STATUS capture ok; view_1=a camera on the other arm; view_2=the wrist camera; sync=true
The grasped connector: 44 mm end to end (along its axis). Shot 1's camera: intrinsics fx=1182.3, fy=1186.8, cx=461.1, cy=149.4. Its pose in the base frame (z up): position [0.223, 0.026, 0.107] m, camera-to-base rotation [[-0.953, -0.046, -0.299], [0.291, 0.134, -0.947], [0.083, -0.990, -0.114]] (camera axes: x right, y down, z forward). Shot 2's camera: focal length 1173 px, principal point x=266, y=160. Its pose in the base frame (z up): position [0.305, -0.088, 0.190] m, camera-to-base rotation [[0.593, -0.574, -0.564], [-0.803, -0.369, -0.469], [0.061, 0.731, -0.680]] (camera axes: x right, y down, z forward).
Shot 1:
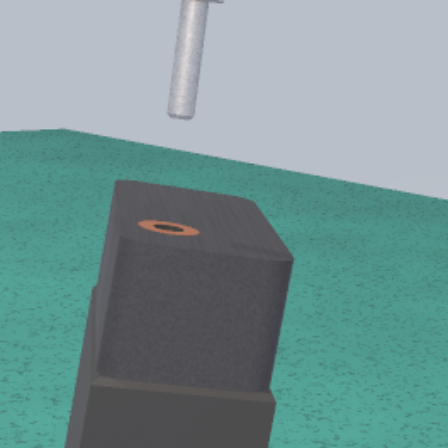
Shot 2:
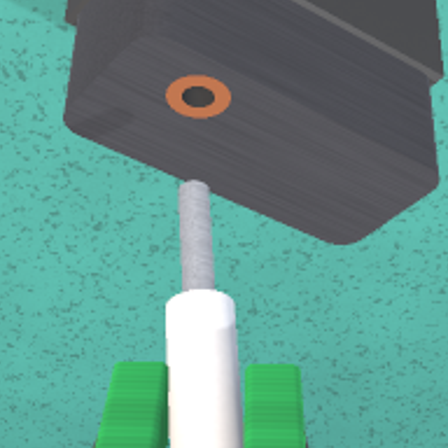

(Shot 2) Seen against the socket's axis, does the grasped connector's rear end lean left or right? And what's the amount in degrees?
5° right
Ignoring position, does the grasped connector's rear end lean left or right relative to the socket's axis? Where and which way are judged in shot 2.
Right
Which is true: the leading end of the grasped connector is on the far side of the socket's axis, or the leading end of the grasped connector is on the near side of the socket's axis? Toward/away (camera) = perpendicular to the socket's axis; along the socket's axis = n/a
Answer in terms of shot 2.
Near side
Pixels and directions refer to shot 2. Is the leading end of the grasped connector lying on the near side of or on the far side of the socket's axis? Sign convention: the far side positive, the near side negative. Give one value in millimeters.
-1.5
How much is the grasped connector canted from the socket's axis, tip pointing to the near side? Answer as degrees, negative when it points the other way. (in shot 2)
1
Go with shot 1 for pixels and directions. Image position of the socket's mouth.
x=168, y=228
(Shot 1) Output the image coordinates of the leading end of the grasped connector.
x=180, y=118
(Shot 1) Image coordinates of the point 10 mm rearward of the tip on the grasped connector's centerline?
x=188, y=51
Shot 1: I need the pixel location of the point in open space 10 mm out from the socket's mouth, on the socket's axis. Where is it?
x=180, y=163
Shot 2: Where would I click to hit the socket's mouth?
x=198, y=96
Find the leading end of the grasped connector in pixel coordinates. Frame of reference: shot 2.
x=193, y=186
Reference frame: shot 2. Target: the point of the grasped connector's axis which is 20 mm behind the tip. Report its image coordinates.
x=200, y=321
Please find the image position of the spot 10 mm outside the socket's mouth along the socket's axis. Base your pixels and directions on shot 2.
x=195, y=153
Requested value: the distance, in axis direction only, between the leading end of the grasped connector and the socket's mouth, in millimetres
16.6
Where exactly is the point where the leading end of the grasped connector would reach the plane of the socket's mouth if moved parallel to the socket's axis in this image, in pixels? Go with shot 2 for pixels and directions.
x=198, y=89
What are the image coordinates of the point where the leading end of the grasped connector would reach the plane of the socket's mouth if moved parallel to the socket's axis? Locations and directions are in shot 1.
x=160, y=228
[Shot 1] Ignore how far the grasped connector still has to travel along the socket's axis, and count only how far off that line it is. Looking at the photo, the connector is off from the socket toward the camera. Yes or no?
Yes
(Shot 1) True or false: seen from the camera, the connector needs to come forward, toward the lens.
False
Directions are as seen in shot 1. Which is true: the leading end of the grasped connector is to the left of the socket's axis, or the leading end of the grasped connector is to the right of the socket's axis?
Left
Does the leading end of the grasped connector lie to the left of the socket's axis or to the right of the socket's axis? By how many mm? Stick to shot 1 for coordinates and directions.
1.2 mm left
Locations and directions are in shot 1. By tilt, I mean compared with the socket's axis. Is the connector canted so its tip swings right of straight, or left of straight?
Right
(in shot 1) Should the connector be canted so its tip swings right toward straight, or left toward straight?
Left
